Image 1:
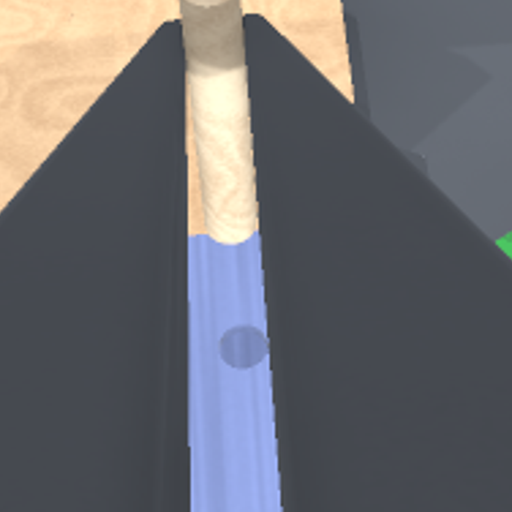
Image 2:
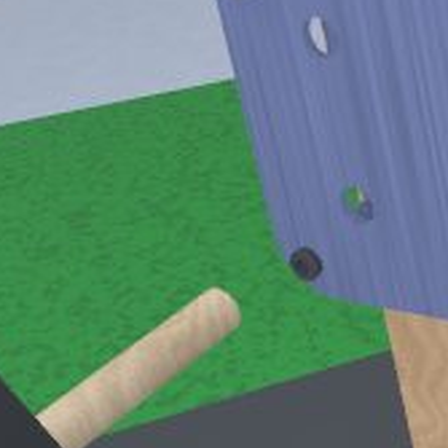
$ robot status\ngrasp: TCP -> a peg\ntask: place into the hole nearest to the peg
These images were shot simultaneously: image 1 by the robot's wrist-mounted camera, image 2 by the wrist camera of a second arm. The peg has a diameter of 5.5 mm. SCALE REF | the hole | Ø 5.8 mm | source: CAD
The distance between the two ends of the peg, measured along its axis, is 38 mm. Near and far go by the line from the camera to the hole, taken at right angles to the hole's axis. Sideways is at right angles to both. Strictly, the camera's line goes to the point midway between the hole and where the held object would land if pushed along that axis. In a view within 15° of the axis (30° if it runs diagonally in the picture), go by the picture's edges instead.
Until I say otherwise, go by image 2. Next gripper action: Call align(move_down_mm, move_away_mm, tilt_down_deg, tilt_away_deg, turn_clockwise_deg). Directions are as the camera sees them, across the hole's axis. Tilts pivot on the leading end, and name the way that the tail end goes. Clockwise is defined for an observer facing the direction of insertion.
align(-0.1, -0.1, 0, 0, 0)

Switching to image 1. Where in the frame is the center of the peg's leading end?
(231, 223)

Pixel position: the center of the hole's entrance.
(243, 346)

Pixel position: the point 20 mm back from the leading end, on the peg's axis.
(220, 107)

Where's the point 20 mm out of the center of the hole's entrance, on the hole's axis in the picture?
(233, 253)

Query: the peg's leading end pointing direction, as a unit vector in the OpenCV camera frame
[0.02, 0.68, 0.73]

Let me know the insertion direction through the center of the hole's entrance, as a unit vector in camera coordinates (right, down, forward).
[0.02, 0.68, 0.73]

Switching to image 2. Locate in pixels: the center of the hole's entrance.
(356, 206)

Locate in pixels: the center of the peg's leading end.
(223, 307)

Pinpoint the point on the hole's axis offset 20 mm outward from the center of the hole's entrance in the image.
(256, 281)

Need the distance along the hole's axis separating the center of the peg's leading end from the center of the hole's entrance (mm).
25.8

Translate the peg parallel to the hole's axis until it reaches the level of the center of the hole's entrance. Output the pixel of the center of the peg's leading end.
(356, 206)

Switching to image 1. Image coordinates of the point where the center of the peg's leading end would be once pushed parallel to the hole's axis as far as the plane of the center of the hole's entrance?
(243, 346)
